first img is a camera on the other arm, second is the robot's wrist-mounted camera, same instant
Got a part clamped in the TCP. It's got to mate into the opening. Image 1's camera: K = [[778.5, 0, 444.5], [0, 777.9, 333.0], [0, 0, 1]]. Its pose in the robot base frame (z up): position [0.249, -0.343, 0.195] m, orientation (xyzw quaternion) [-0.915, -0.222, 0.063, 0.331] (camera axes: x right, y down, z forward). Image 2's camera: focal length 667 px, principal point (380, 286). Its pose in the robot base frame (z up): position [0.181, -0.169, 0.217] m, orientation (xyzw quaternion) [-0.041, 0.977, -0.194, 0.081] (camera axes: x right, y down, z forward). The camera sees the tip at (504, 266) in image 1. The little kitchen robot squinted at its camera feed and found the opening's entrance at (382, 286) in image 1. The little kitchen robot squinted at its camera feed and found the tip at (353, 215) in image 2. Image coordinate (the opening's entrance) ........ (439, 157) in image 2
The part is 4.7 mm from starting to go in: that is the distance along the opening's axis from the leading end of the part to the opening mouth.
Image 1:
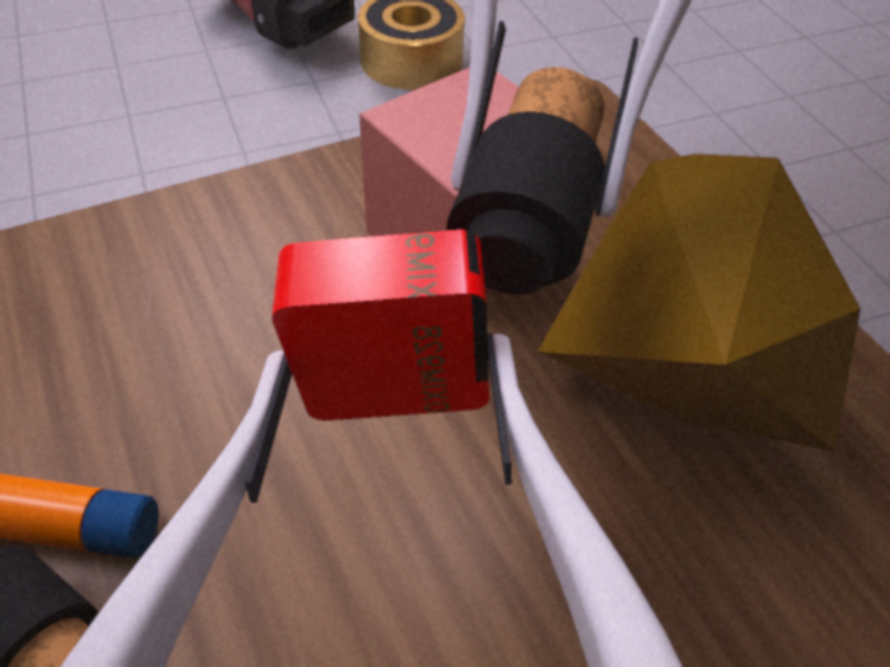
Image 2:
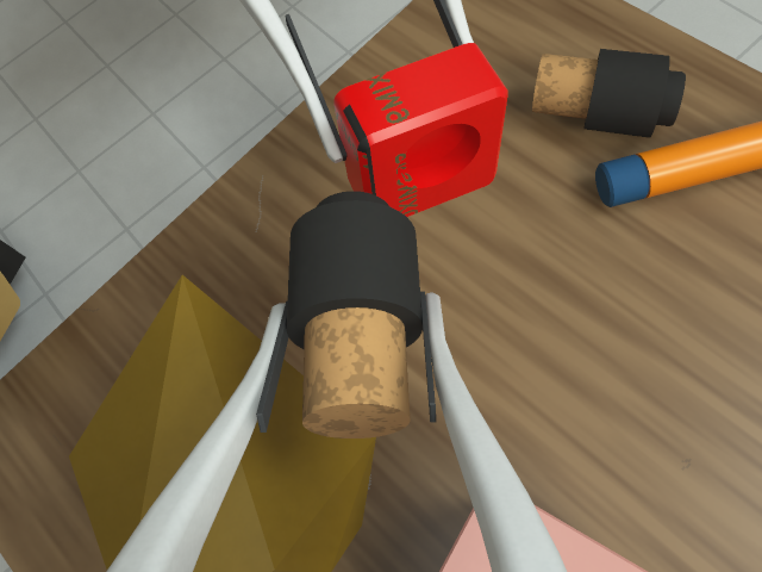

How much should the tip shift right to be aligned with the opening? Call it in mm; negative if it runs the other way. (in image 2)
23.8

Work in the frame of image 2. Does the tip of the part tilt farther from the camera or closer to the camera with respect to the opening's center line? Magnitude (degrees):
Farther, 8°

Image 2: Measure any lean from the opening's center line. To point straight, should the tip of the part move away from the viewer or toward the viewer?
toward

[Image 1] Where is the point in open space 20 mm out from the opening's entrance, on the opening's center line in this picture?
(382, 213)

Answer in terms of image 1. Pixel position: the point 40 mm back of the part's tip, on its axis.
(550, 131)

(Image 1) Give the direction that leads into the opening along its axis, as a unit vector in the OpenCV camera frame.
[0.05, 0.79, -0.61]

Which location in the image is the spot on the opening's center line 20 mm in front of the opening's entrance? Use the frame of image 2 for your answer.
(477, 224)

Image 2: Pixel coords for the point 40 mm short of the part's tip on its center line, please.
(355, 378)

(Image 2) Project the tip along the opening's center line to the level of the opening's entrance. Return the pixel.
(345, 199)

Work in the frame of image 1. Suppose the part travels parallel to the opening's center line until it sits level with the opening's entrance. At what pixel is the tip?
(507, 284)

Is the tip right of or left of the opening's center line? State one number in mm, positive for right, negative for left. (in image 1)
23.9

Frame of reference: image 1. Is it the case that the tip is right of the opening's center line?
Yes
